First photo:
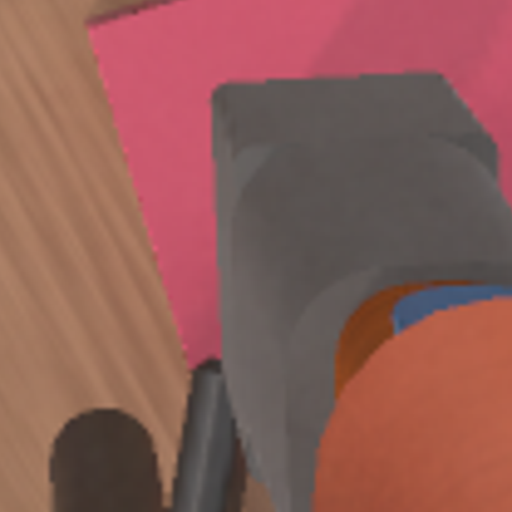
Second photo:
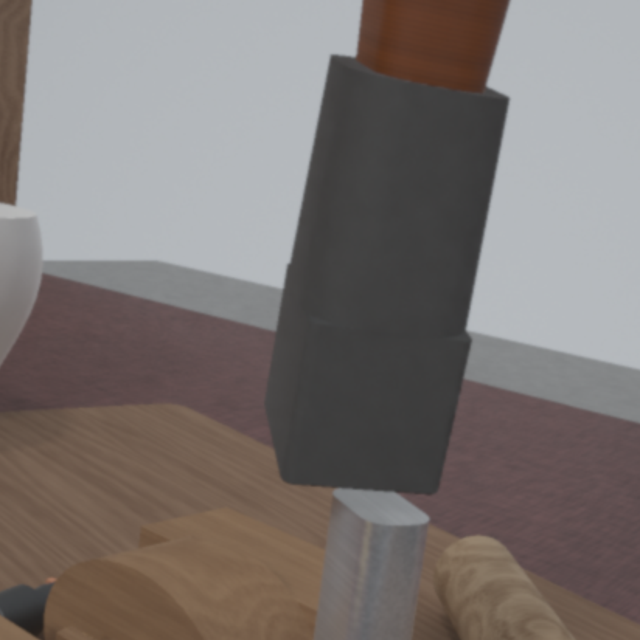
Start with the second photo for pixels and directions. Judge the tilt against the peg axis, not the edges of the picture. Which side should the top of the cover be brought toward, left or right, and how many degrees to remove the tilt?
Left, 3°

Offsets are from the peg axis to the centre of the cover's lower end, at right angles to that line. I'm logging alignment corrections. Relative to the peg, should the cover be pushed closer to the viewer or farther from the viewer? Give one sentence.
It should be pushed closer to the viewer.

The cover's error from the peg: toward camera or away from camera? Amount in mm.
Away from camera, 1 mm.

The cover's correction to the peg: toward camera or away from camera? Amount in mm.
Toward camera, 1 mm.

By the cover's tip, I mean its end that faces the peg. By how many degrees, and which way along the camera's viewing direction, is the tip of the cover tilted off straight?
9° away from the camera

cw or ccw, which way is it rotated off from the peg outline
cw

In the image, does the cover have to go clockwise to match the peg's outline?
No.

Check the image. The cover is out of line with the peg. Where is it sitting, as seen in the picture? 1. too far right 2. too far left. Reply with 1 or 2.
2

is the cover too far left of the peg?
yes
